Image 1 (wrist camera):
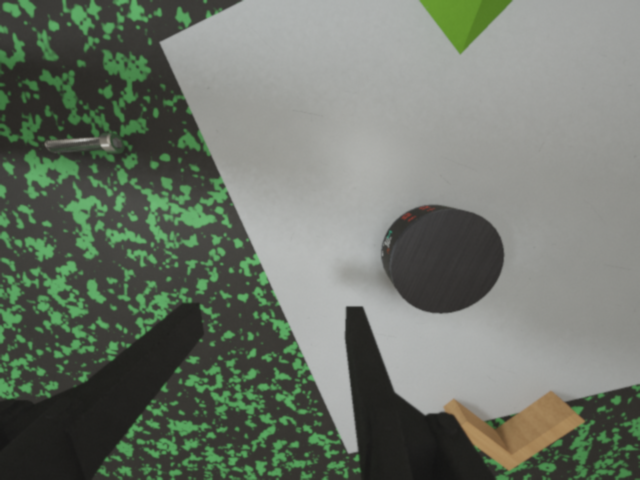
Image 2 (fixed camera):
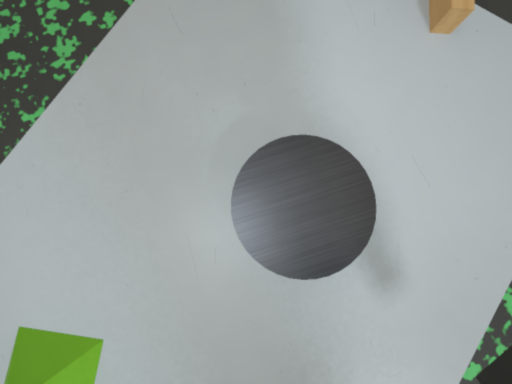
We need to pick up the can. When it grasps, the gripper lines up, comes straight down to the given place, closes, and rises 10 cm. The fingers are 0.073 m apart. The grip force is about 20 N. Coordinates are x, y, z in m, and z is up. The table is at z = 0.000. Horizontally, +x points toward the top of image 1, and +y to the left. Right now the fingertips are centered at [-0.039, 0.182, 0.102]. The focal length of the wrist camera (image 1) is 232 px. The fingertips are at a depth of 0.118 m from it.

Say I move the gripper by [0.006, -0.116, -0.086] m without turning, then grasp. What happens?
A finger hits the can on the way in.

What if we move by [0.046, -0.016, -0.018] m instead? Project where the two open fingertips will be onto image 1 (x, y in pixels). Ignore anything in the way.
[237, 223] and [375, 225]

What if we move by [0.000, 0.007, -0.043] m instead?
[224, 282] and [329, 284]
